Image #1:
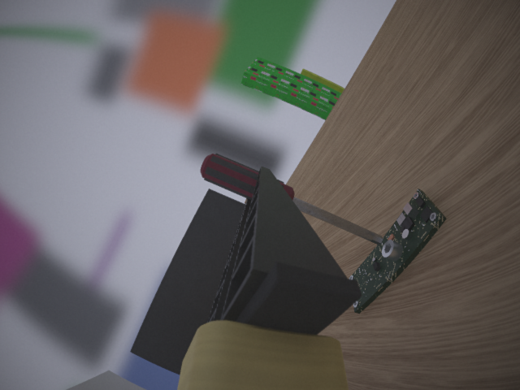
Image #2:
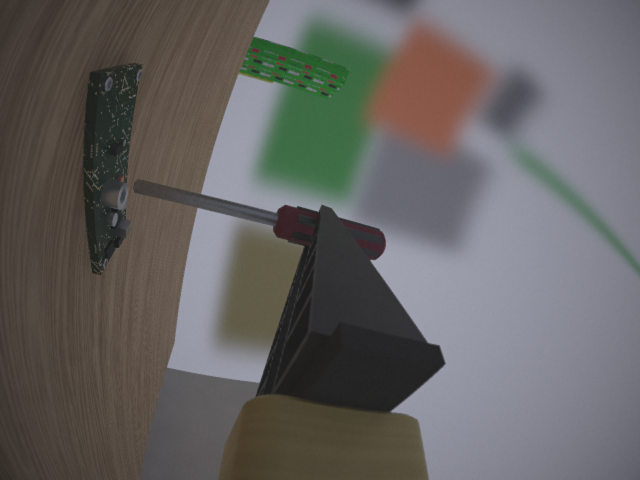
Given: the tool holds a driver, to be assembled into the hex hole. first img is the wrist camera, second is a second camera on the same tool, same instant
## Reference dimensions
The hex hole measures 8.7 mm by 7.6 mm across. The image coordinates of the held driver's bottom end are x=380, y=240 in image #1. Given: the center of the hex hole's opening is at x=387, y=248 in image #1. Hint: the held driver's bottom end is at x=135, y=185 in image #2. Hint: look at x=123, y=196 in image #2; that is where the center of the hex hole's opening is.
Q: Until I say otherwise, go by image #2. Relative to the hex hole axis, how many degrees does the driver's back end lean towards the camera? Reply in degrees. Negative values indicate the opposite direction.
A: 0
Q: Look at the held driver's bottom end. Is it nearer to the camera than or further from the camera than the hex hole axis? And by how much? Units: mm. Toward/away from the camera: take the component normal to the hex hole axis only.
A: further, 8.3 mm
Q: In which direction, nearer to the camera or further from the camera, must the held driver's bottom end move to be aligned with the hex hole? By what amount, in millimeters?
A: nearer, 8.3 mm
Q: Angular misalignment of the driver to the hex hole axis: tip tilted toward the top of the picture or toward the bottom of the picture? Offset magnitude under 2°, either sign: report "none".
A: none
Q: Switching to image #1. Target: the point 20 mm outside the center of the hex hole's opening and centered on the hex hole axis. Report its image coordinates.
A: x=368, y=240
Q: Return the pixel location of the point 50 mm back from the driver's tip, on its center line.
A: x=330, y=218
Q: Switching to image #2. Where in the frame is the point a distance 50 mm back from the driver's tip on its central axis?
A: x=217, y=205
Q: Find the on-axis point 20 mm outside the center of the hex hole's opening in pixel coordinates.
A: x=155, y=204
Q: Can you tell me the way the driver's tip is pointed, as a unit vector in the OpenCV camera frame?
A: [-0.92, -0.22, -0.31]
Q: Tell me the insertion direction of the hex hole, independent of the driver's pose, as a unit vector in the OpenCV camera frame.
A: [-0.92, -0.22, -0.31]
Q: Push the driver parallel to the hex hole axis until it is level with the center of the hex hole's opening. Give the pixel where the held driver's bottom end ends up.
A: x=130, y=184
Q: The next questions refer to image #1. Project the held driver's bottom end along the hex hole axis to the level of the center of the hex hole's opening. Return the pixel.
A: x=383, y=241
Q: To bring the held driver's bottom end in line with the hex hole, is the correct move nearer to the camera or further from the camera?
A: nearer
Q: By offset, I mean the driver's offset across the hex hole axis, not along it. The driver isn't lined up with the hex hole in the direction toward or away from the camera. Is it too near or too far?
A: Too far
